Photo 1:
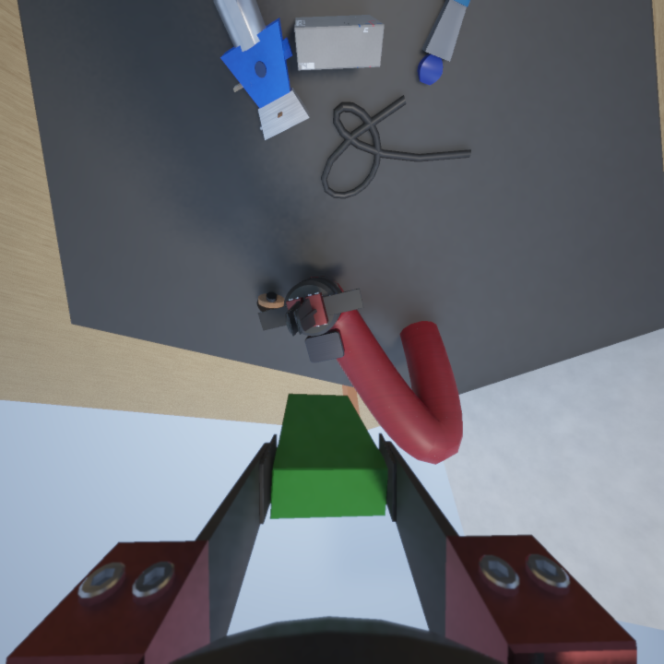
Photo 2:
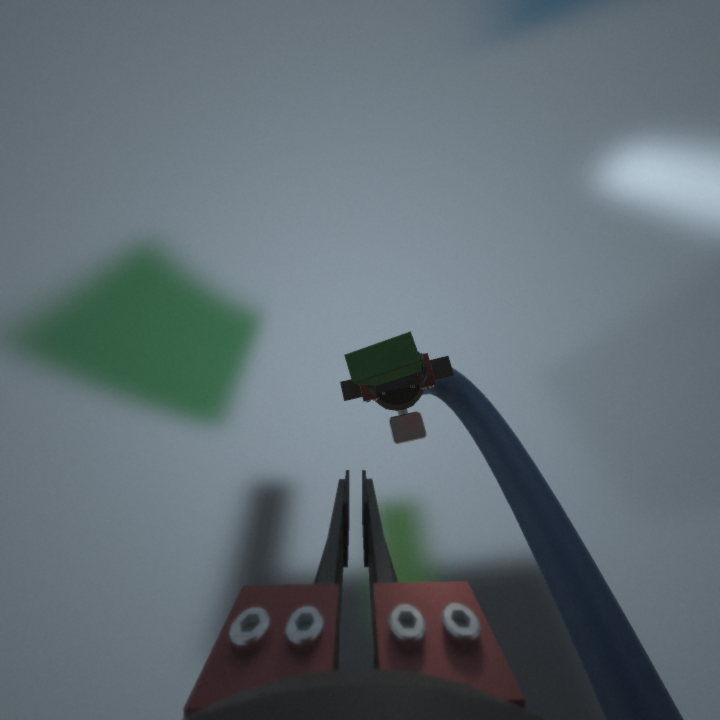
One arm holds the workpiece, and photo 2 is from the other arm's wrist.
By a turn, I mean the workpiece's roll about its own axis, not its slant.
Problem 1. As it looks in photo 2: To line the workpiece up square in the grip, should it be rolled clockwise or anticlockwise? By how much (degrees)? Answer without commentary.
4 deg clockwise

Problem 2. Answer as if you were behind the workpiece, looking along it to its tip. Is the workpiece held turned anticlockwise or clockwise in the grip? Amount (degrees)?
4 deg clockwise

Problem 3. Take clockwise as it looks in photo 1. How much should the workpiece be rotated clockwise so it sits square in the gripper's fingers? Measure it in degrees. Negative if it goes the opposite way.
-4

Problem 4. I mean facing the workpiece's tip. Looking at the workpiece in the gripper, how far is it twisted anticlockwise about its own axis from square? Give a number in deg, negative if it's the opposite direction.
4

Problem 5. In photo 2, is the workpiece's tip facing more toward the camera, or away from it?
Toward
